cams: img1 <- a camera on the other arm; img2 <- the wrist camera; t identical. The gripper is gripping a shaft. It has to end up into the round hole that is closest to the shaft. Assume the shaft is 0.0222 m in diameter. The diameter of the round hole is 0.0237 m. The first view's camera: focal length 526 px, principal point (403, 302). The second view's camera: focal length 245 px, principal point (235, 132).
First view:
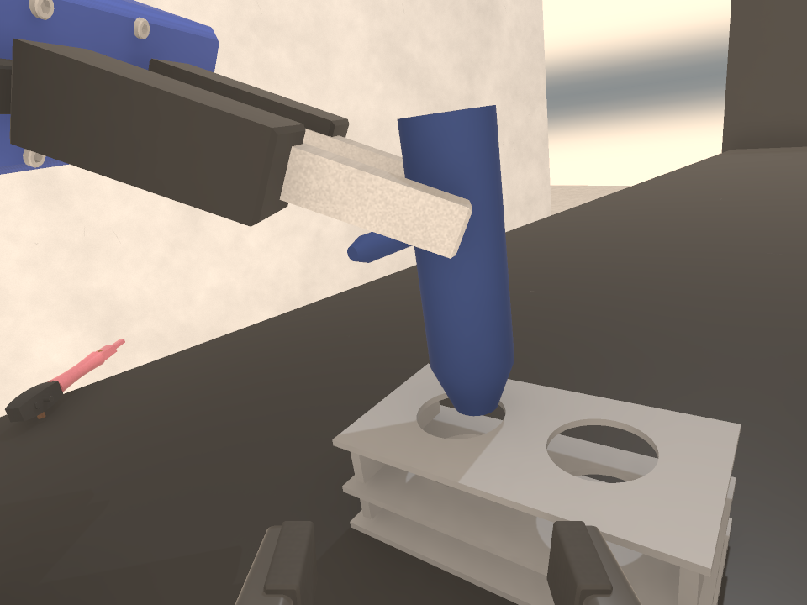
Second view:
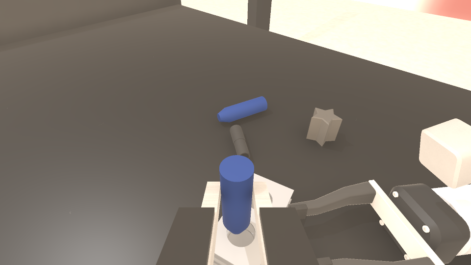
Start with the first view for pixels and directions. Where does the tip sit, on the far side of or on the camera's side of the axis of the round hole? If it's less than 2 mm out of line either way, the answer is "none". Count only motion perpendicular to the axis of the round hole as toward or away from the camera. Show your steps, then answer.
The first view: tip at (476, 404), round hole at (460, 413)
The second view: tip at (236, 227), round hole at (241, 232)
Let g be the gap along the axis, d the offset away from the first view's camera, and s the offset to the right in the first view
s ≈ 4.5 mm
In the first view it looks 1.9 mm out along the axis: 0.85 g + 0.53 d - 0.01 s = 1.9
In the second view it looks -3.9 mm across the axis (right is positive): -0.99 d - 0.11 s = -3.9
Solving: g = 0.1 mm, d = 3.4 mm
Answer: Far side
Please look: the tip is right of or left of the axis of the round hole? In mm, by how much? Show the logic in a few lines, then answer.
Tip at (476, 404), round hole at (460, 413)
Gap along the axis ≈ 0.2 mm
Pushed straight in, it lands at (476, 404)
Its miss has a component of 16.6 px right
Scale that way ≈ 3.73 px/mm
Offset = 16.6 / 3.73 = 4.5 mm
Answer: Right, 4.5 mm
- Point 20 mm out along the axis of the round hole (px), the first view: (452, 345)
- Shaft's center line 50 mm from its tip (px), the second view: (236, 191)
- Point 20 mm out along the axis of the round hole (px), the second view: (241, 219)
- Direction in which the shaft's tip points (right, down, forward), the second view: [0.00, 0.76, 0.66]
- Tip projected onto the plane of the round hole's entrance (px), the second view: (236, 227)
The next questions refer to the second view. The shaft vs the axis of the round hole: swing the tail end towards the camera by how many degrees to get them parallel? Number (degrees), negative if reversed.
0
